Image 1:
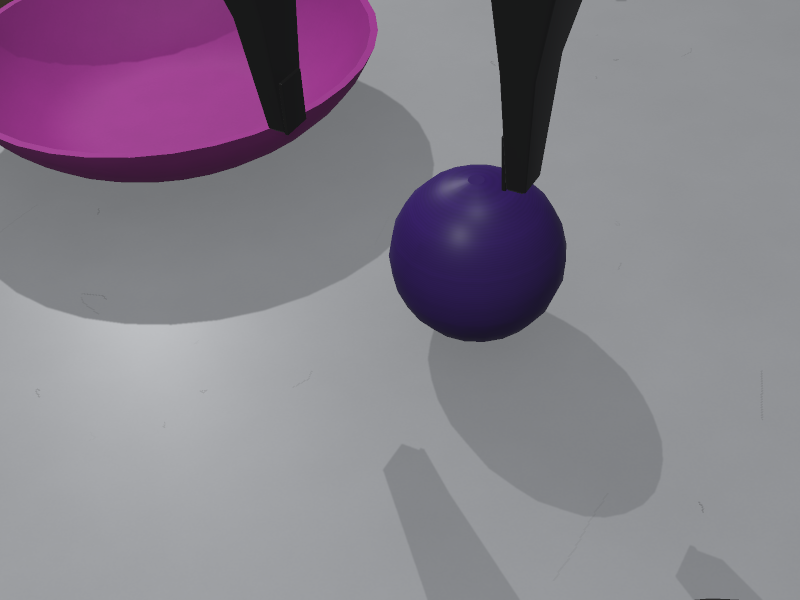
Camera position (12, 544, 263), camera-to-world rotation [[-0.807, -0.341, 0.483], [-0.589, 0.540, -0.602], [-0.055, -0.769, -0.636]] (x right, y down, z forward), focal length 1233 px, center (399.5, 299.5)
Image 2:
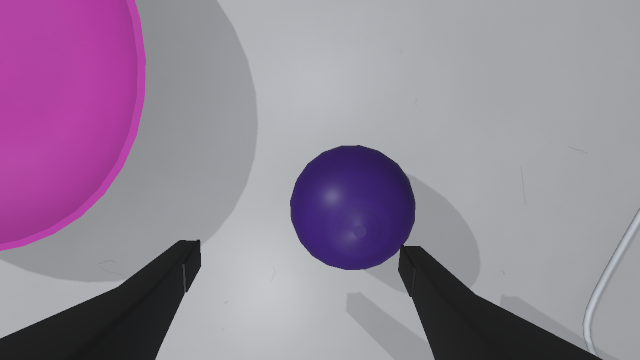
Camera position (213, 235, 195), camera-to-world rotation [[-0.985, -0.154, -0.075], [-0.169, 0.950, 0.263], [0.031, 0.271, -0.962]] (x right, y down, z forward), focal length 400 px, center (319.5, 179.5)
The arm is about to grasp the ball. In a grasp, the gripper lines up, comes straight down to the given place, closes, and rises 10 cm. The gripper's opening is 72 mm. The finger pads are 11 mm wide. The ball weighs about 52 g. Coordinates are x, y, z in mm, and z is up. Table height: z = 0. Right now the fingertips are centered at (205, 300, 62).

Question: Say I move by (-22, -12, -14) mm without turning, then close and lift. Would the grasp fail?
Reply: Yes.

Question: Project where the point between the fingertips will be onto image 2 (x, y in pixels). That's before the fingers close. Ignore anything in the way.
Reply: (361, 220)

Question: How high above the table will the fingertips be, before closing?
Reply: 48 mm

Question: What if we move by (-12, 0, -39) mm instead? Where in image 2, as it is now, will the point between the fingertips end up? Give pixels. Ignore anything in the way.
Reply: (329, 220)

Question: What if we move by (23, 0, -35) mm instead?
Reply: (251, 212)

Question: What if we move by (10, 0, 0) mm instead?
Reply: (274, 251)

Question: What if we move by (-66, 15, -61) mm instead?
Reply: (420, 245)

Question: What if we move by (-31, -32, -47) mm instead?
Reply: (380, 156)

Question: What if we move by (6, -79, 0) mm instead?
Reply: (321, 24)

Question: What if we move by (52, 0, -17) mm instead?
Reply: (171, 217)

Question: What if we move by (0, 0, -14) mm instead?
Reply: (301, 238)
